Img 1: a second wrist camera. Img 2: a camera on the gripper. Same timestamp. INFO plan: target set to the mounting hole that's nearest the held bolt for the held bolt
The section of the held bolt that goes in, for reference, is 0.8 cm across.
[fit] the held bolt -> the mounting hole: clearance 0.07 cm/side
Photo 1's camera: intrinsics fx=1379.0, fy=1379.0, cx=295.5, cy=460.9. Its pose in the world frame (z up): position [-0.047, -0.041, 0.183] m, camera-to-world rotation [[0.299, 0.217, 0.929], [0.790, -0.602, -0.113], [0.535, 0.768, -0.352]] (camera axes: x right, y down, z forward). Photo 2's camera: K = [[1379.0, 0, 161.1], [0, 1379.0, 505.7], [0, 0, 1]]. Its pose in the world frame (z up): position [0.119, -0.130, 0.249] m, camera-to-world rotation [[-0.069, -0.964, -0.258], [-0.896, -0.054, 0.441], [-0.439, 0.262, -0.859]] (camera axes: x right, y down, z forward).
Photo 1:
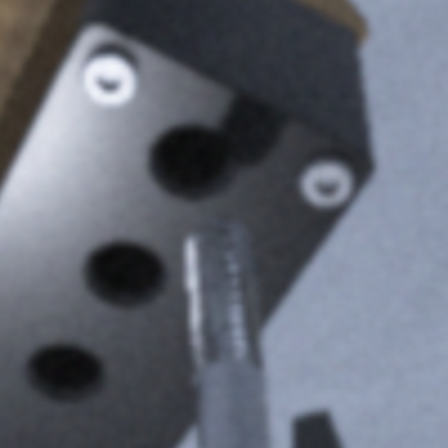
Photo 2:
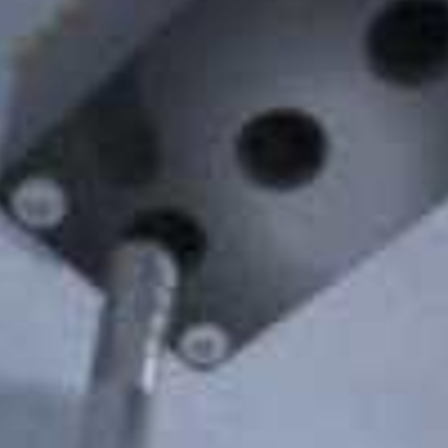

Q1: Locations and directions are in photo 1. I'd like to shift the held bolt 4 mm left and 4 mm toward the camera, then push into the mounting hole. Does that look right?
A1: No. Tilt the held bolt's back end 3 deg left, pivoting on its tip. Then make that move, and guide it straight in.
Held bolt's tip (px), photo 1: [221, 242]
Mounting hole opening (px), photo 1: [192, 162]
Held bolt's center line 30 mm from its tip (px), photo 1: [232, 405]
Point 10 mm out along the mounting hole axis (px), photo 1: [191, 207]
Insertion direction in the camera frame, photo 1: [-0.03, -0.71, 0.71]
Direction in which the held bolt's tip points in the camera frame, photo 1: [-0.08, -0.70, 0.71]
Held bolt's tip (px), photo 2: [141, 266]
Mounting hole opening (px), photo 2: [163, 245]
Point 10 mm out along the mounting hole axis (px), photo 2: [161, 290]
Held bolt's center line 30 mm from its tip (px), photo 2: [116, 425]
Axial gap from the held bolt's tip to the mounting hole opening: 12 mm
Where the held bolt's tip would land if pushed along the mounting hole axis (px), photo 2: [145, 213]
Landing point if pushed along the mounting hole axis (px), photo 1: [221, 188]
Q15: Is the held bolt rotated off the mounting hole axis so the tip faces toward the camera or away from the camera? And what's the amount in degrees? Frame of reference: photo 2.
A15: 0 deg
